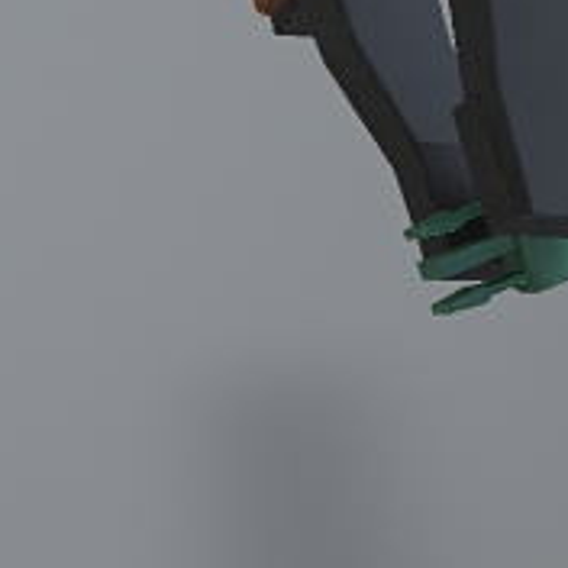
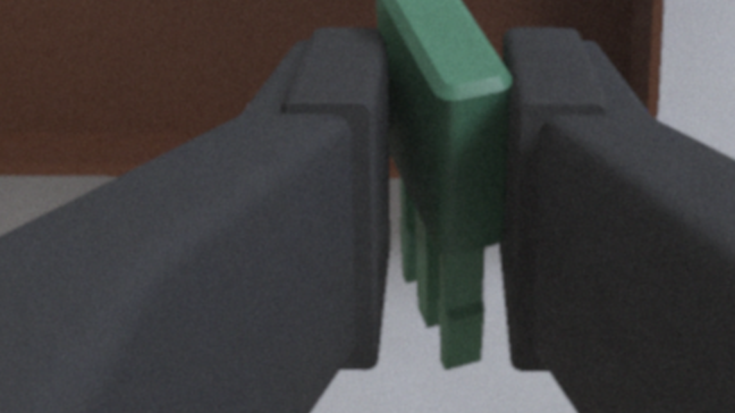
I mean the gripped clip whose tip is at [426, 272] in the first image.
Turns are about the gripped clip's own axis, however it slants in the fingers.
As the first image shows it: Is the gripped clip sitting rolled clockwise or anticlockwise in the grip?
Clockwise
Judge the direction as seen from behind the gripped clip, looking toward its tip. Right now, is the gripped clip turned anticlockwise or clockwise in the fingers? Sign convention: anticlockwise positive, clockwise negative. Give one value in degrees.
+20
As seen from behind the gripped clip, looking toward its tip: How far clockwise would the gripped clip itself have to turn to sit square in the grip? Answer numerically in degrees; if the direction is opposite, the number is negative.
+20
